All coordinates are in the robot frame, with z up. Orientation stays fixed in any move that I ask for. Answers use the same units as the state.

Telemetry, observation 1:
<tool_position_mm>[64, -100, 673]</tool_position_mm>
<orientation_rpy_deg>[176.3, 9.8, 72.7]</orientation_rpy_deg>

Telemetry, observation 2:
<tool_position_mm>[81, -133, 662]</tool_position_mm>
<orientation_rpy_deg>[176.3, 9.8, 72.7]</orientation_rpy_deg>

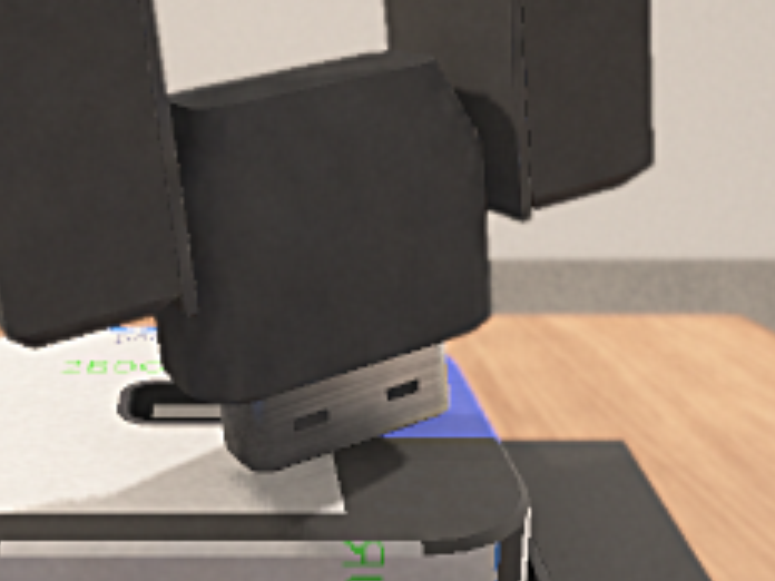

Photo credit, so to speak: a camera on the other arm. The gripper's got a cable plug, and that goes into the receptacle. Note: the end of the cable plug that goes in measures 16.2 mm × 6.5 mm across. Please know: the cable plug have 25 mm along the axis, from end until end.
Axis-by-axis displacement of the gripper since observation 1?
[17, -33, -11]
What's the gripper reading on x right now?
81
